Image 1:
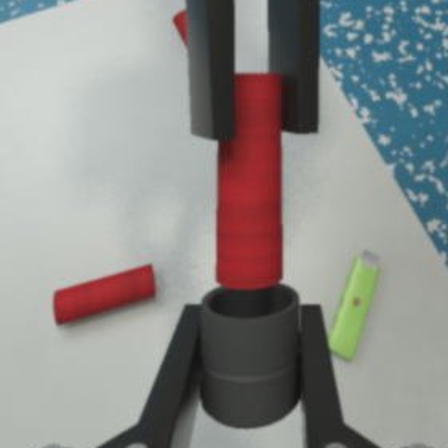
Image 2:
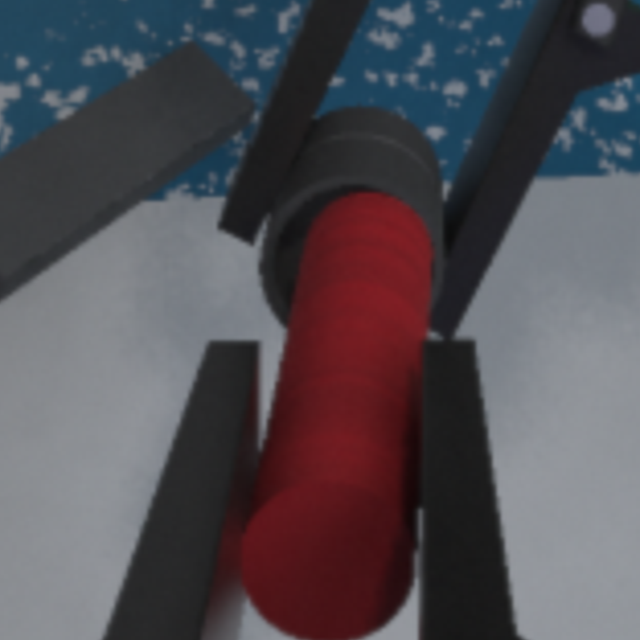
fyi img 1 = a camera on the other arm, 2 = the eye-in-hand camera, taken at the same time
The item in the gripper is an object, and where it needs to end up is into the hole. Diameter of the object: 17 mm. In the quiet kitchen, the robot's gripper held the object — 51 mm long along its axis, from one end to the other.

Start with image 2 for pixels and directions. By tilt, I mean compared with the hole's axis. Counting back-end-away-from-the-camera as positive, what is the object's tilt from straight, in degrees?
3 degrees
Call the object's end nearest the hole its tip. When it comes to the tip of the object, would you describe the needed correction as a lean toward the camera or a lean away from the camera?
Away
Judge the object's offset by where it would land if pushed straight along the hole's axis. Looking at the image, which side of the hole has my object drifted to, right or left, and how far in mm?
Right, 2.1 mm
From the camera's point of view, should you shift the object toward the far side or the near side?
The far side
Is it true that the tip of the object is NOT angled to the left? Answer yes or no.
yes
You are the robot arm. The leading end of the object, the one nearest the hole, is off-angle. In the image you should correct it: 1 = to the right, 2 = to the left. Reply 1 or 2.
2
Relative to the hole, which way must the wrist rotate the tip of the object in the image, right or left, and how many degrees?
Left, 2 degrees
